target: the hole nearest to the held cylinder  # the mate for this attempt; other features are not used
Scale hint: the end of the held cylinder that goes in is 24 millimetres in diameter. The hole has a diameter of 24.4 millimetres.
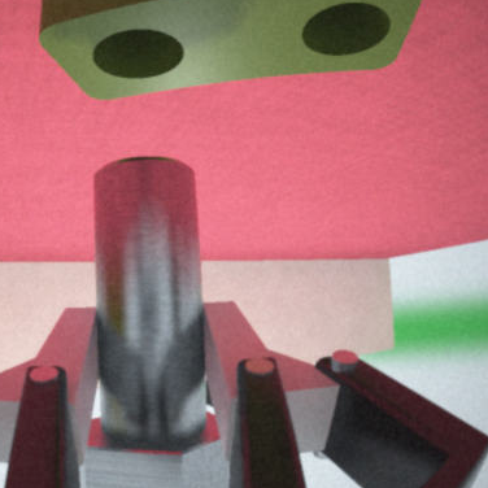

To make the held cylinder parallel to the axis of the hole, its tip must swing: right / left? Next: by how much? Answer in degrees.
0°
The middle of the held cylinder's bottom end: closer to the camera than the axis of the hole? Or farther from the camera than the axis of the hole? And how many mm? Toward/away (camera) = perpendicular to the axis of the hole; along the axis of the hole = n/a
Closer, 1 mm
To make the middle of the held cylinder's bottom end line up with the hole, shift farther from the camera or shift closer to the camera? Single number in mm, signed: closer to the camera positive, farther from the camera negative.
-1
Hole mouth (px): x=138, y=55
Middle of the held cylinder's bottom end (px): x=143, y=171
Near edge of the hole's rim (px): x=136, y=29
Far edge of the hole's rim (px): x=139, y=78
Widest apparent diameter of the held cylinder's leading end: 90 px
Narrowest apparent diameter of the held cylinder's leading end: 28 px
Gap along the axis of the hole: 34 mm
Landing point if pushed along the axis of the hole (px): x=137, y=53
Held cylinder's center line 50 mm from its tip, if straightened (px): x=152, y=387
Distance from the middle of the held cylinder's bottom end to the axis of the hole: 1 mm
